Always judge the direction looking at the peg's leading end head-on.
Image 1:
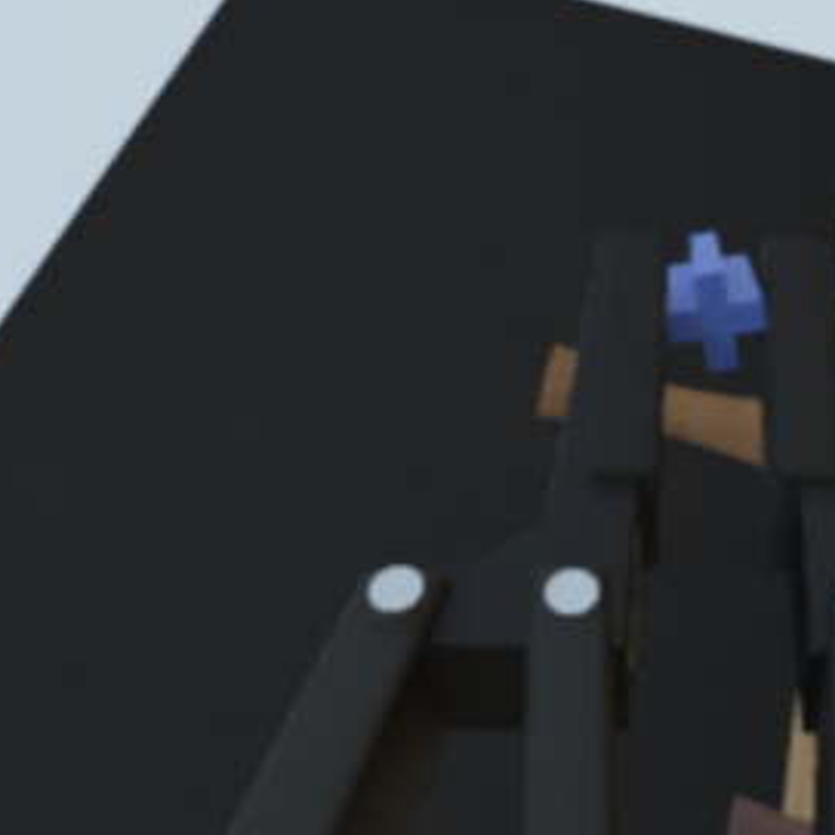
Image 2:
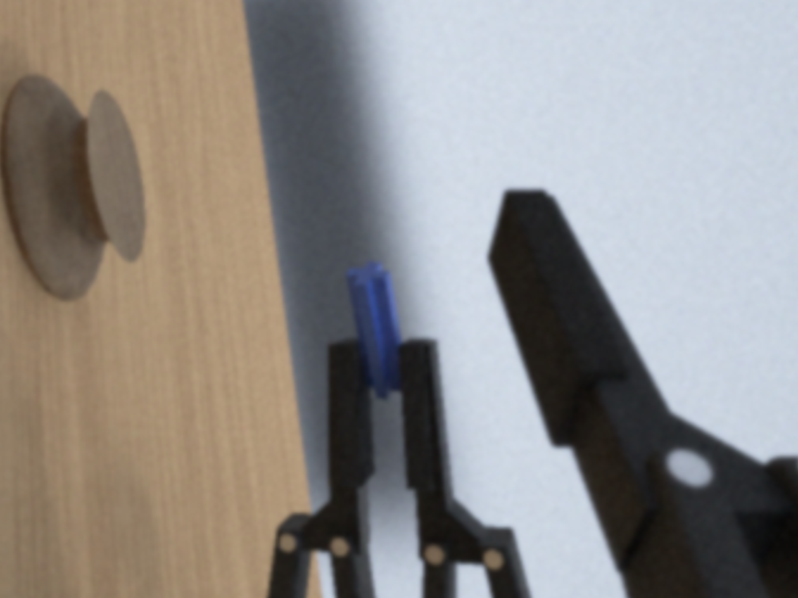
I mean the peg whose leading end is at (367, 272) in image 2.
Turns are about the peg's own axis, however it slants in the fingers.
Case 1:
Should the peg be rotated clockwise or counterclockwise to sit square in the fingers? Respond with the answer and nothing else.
Counterclockwise

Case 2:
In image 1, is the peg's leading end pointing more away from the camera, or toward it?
Away
